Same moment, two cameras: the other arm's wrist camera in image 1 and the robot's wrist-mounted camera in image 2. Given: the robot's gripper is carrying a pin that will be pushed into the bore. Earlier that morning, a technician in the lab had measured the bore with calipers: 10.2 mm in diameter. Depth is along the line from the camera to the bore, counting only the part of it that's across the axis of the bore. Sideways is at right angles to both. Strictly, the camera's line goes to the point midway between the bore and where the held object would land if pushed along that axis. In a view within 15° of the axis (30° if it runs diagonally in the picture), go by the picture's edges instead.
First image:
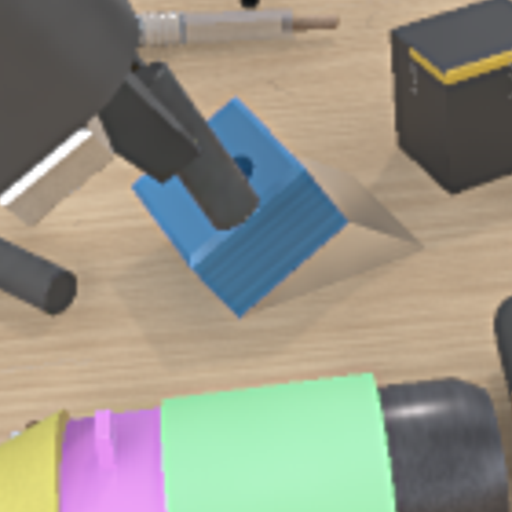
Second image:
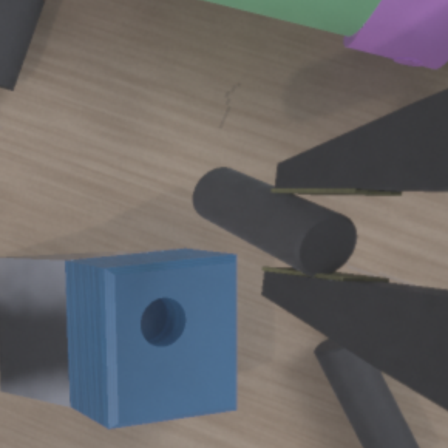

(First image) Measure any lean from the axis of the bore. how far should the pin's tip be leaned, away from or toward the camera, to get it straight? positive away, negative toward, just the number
+14°
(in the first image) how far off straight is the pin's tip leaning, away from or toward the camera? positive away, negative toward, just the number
-14°
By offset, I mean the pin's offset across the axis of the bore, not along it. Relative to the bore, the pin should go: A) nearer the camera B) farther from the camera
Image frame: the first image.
B
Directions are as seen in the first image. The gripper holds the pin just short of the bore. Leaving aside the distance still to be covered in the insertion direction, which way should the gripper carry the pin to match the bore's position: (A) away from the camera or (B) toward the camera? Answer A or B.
A
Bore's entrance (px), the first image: [231, 175]
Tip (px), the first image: [237, 214]
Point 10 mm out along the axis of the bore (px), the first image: [205, 145]
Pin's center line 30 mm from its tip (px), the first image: [147, 86]
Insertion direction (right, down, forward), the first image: [0.49, 0.61, 0.62]
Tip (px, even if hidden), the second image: [216, 193]
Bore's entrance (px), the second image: [163, 322]
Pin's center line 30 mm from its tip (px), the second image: [319, 242]
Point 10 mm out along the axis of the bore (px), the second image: [192, 330]
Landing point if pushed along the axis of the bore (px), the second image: [178, 193]
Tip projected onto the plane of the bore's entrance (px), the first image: [271, 252]
